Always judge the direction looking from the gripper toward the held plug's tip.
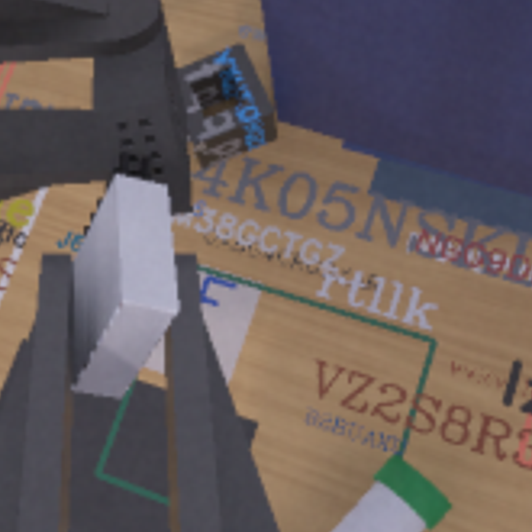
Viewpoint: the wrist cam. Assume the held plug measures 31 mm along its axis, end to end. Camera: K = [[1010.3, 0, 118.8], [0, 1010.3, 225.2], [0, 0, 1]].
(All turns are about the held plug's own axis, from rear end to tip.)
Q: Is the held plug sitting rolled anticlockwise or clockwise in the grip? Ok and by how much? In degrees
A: 20° clockwise
